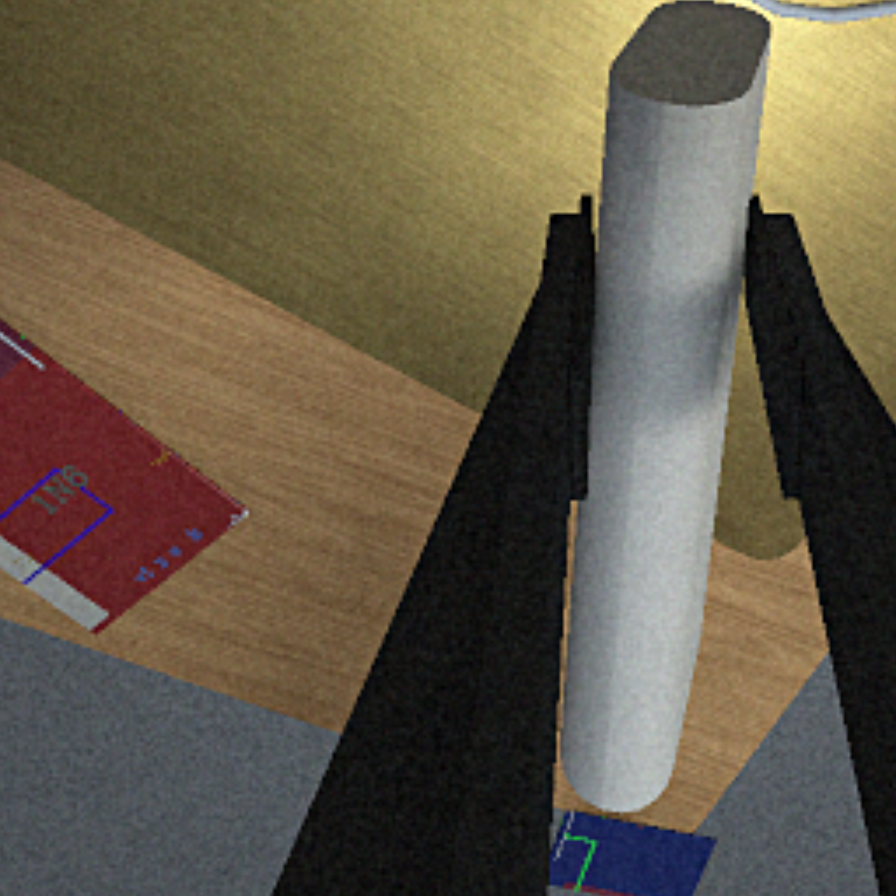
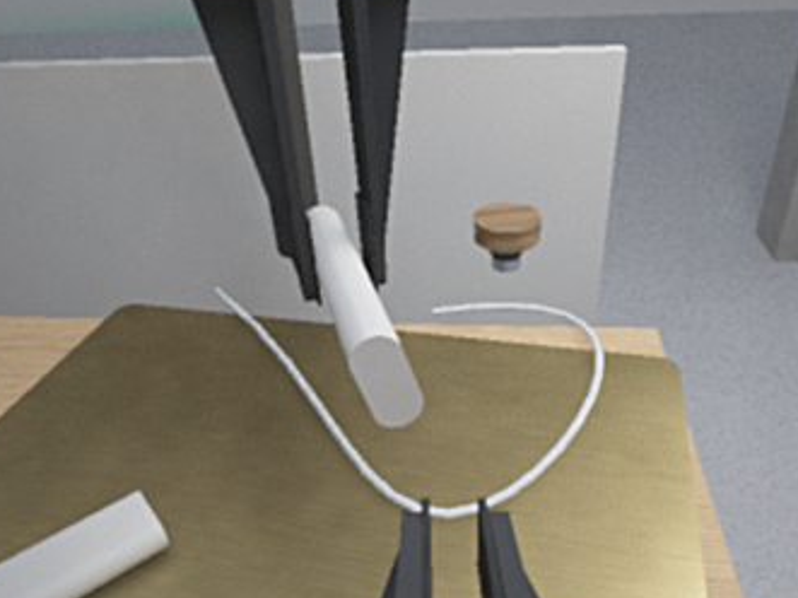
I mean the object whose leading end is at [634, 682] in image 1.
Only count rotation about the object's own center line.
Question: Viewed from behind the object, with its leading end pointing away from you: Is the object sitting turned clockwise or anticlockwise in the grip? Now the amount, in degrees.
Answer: 15° clockwise
